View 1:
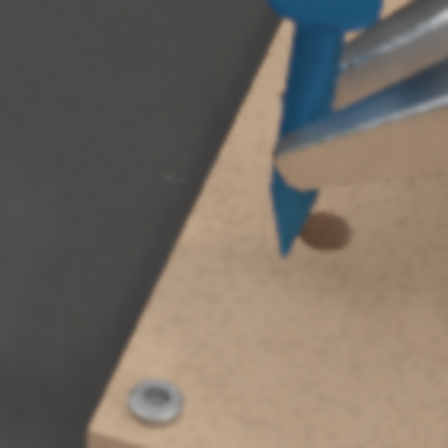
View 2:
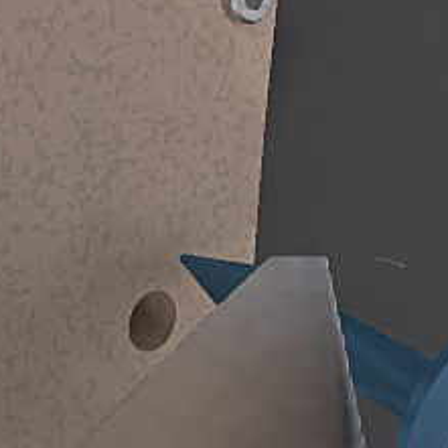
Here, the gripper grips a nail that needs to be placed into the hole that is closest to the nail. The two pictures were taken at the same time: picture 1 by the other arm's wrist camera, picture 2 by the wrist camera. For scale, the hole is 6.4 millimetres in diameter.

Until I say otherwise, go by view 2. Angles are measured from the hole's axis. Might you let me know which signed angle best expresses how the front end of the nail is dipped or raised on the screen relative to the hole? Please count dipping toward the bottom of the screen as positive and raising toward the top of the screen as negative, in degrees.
-9°

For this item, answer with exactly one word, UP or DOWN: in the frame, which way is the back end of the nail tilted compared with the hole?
DOWN

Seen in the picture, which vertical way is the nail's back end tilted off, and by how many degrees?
Down, 9°

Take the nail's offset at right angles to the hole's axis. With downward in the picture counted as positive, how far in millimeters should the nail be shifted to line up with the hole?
+6.9 mm

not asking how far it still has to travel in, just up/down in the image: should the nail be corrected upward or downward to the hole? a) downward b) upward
a

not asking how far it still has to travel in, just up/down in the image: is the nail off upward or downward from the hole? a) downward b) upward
b

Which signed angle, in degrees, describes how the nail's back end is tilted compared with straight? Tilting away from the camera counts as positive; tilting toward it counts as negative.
+4°

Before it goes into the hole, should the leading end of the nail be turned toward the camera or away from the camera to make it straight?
away
